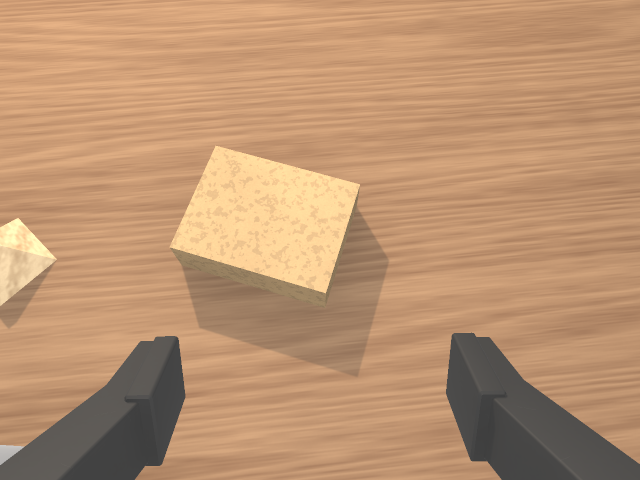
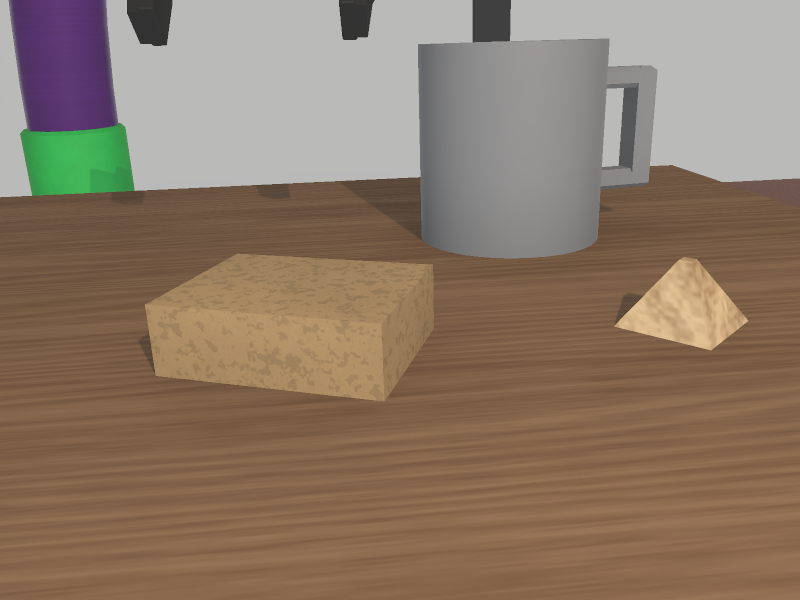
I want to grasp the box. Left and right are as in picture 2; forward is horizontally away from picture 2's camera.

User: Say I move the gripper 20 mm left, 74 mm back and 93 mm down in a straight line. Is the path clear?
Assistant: No.
